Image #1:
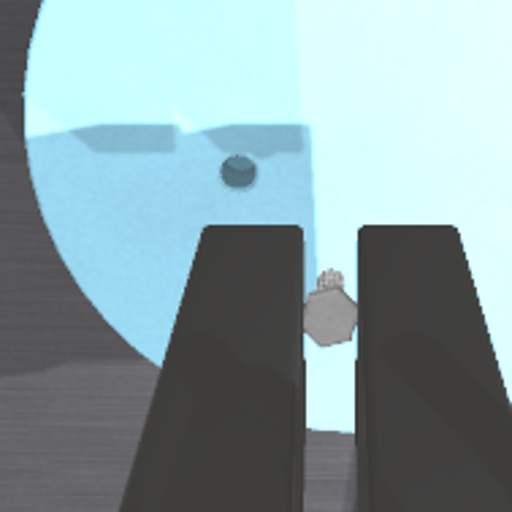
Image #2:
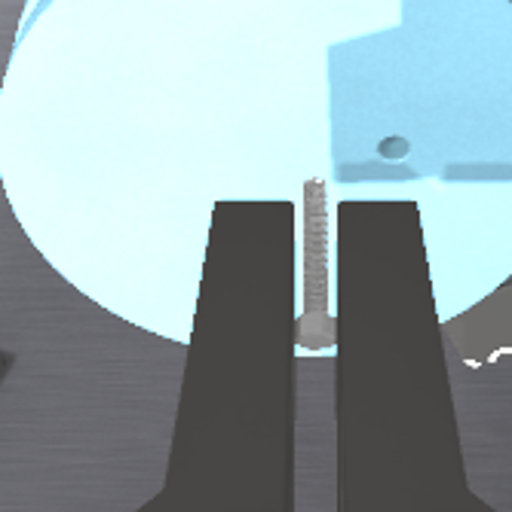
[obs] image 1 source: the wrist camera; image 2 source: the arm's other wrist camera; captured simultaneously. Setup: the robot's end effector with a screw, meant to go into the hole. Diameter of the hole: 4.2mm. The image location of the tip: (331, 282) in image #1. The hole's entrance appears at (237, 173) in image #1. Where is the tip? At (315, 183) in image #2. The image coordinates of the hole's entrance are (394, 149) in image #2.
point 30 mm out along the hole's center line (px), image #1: (213, 293)
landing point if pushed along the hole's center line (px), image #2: (315, 111)
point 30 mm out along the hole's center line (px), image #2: (405, 311)
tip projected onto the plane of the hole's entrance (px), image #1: (331, 226)
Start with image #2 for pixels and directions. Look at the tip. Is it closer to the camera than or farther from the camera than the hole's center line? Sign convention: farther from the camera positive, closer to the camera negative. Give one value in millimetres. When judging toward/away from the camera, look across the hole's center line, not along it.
-7.1
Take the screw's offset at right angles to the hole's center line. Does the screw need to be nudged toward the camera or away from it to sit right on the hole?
Away from it
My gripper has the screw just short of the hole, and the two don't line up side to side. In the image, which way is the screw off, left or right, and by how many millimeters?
Left, 10.3 mm
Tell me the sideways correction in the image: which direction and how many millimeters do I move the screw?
Right, 10.3 mm
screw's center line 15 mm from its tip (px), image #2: (315, 291)
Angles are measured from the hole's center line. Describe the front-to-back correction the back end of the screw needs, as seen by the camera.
Leaning toward the camera
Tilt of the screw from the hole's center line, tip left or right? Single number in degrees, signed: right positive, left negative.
1
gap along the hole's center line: 14.4 mm
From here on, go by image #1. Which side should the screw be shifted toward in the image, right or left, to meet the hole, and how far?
Left, 11.2 mm
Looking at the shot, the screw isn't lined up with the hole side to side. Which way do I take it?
Left
